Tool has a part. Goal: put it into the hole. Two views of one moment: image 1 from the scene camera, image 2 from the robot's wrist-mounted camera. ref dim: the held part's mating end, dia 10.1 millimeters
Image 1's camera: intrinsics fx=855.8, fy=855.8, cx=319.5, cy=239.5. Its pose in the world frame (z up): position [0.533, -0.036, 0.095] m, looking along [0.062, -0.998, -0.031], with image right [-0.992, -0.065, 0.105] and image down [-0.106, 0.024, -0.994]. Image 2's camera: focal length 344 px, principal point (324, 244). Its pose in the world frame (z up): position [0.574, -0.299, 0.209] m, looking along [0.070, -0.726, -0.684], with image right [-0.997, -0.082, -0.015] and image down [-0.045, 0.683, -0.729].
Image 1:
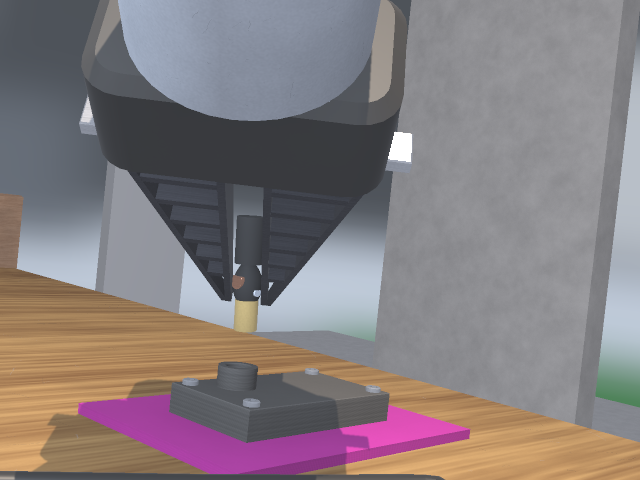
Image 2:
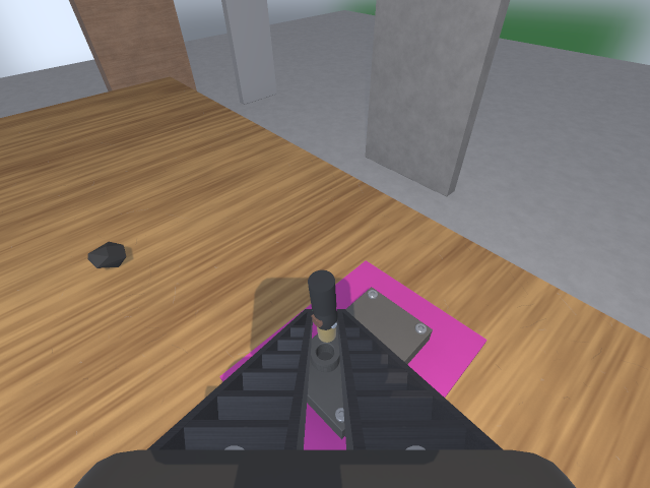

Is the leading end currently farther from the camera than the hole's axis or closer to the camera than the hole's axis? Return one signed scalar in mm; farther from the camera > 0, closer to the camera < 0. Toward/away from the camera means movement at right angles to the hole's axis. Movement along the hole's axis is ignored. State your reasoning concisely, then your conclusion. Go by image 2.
Image 2: leading end at (327, 334), hole at (325, 351)
Image 1: leading end at (245, 330), hole at (238, 365)
Let g be the gap along the axis, d the offset away from image 2's camera, and s the offset to the right in image 2
s ≈ 1.3 mm
In image 2 it looks 8.8 mm out along the axis: 0.49 g + 0.87 d - 0.01 s = 8.8
In image 1 it looks 15.3 mm out along the axis: 0.98 g + 0.18 d - 0.01 s = 15.3
Solving: g = 15.4 mm, d = 1.5 mm
So: 1.5
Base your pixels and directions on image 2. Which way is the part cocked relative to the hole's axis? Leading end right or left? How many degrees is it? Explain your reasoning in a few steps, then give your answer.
Leading end at (327, 334)
30 mm back along its center line: (323, 304)
If it were straight, that would be at (326, 301)
The difference has a component of 2.6 px left
At about 2.03 px/mm, that's 2.6 / 2.03 = 1.3 mm
Its tail end leans asin(1.3 / 30) = 2° that way, so its leading end points right
So: 2° right
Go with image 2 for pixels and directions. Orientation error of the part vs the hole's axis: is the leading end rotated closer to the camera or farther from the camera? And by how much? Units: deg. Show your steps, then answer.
If it were straight, the part would be seen about 32° from end-on
It's seen about 28° from end-on
Its tail end leans 32 - 28 = 4° closer to the camera, so its leading end points farther from the camera
So: 4° farther
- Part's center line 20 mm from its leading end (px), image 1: (247, 284)
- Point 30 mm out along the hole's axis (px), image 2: (324, 321)
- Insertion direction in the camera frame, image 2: [0.01, 0.73, 0.68]
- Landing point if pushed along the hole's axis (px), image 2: (327, 348)
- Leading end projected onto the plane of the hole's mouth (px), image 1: (241, 365)
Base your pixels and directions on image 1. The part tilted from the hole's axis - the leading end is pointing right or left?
Right
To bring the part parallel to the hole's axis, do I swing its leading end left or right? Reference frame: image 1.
Left
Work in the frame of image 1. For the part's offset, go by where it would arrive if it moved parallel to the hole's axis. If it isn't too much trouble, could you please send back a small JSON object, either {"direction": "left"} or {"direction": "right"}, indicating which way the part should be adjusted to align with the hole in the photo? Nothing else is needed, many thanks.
{"direction": "left"}
